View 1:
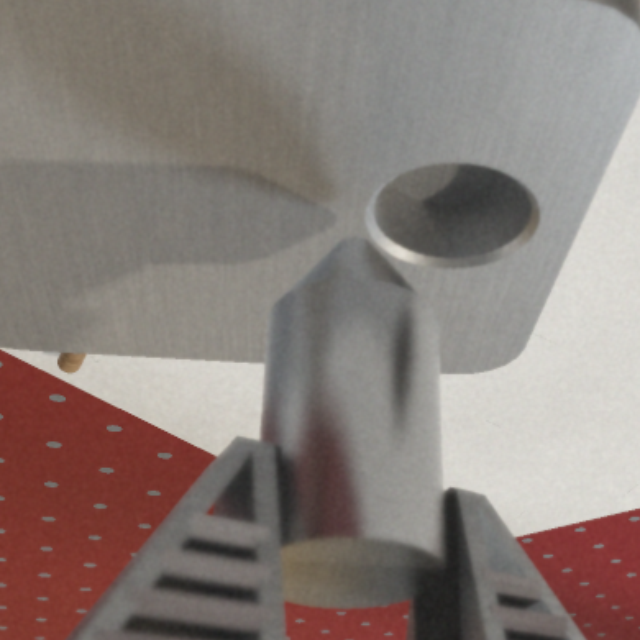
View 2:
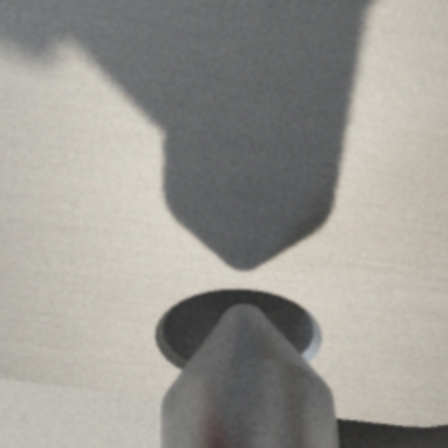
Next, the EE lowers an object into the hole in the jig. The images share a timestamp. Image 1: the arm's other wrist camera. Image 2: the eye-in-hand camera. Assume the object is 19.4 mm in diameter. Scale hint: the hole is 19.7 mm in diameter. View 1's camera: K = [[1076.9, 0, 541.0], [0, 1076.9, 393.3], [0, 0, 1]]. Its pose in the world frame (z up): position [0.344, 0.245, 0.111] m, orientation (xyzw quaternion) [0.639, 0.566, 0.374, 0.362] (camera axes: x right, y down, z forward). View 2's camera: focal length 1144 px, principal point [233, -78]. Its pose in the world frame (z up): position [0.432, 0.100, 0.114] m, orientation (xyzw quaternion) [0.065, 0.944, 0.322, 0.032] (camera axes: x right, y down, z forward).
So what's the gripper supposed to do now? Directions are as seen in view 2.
Tilt the object's tail end 3 degrees left, pivoting on its tip. Shift the object 0.5 mm left and 11.9 mm away from the camera. Then guide it straight in.
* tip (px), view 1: [355, 248]
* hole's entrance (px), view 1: [453, 219]
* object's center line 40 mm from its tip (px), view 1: [350, 558]
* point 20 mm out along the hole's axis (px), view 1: [458, 360]
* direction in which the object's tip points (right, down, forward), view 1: [-0.07, -0.86, 0.51]
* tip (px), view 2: [242, 315]
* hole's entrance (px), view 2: [238, 338]
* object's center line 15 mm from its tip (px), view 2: [249, 436]
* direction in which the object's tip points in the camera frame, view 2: [-0.04, -0.61, 0.79]
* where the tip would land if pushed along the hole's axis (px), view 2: [243, 282]
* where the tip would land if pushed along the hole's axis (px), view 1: [355, 218]
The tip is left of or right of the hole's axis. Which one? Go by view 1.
left
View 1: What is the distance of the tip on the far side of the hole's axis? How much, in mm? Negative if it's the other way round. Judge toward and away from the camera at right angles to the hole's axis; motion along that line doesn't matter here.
-0.1
